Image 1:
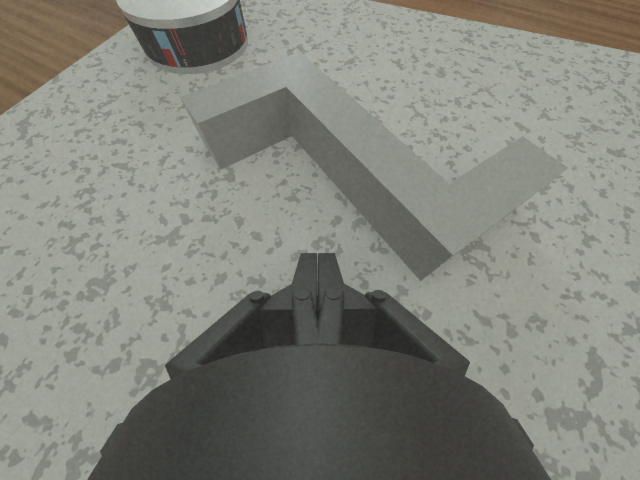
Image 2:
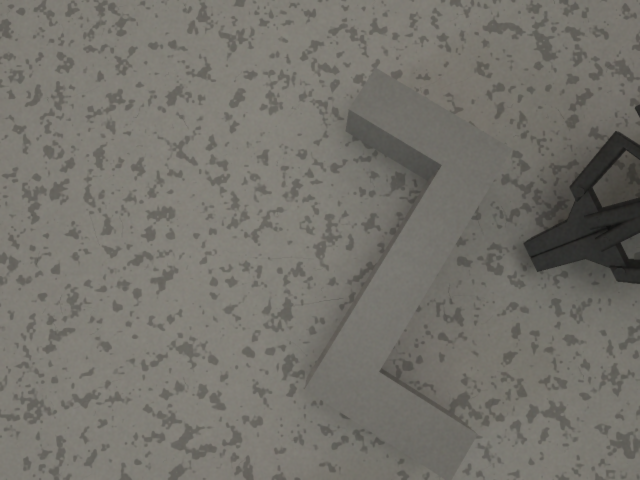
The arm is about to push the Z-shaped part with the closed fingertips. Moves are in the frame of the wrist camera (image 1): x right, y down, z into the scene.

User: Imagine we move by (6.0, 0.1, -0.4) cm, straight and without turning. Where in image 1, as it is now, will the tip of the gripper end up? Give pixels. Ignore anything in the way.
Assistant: (449, 272)

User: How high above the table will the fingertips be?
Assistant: 1.3 cm

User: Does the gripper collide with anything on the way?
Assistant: Yes.
